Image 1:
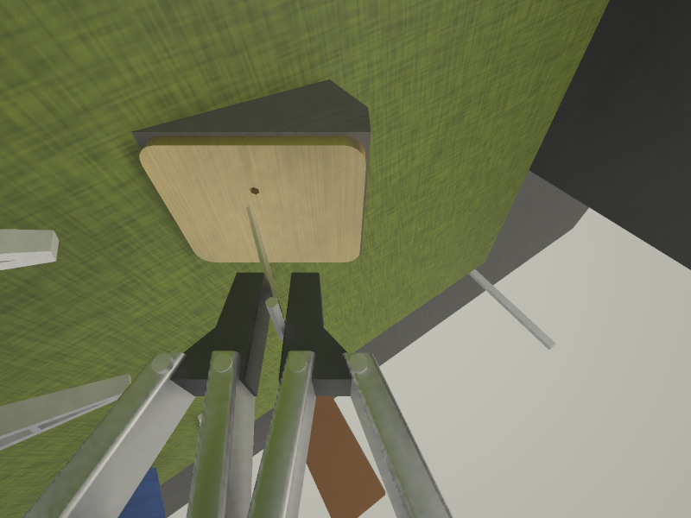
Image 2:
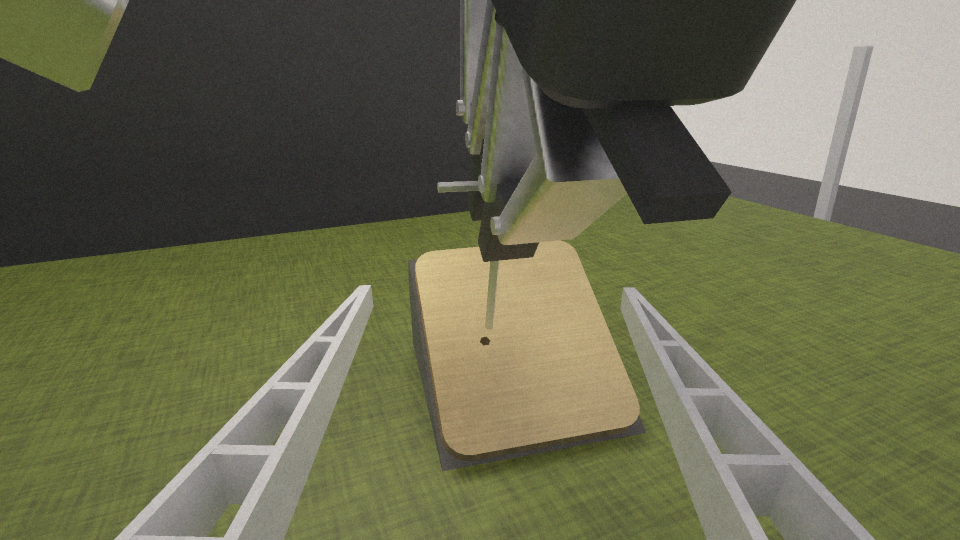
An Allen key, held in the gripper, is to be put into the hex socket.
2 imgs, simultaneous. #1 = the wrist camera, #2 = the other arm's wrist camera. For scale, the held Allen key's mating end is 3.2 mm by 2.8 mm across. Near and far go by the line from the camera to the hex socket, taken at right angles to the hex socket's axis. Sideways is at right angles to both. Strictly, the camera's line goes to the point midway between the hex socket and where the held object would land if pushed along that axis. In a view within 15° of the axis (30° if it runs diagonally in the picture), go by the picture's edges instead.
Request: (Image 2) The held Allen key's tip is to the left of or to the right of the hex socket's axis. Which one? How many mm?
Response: Right, 0.3 mm
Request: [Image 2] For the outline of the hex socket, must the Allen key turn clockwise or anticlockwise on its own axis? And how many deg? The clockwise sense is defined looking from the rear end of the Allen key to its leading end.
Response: Can't tell exactly from this view: somewhere between 20° clockwise and 10° anticlockwise. A closer look or another angle would help.
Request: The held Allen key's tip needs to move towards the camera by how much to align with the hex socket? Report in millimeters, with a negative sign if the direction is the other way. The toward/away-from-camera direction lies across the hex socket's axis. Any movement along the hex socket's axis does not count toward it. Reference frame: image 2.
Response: 0.1
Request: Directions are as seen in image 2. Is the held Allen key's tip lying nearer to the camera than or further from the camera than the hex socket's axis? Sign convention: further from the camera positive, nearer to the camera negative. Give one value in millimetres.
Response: 0.1
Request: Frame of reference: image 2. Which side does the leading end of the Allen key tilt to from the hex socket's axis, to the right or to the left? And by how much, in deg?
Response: Right, 7°
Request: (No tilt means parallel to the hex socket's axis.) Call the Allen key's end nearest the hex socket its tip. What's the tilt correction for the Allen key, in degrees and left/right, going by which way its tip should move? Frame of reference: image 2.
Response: 7° left
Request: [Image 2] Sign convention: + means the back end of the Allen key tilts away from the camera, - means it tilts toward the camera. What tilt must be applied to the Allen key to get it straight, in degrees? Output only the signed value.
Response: -19
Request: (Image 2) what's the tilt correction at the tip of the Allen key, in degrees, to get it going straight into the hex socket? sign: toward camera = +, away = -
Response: -19°
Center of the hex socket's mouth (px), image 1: x=254, y=191
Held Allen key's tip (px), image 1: x=250, y=208
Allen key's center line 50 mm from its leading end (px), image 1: x=279, y=318
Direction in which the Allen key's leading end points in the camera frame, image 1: [-0.35, -0.75, 0.57]
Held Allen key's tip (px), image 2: x=489, y=327
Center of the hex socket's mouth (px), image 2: x=485, y=341
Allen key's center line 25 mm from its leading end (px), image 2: x=494, y=268
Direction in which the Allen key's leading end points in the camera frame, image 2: [-0.06, 0.84, 0.53]
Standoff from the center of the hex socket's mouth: 9.9 mm
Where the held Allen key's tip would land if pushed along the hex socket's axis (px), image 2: x=485, y=340
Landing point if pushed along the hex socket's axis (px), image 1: x=254, y=191
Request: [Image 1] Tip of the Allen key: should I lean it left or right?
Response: Right.
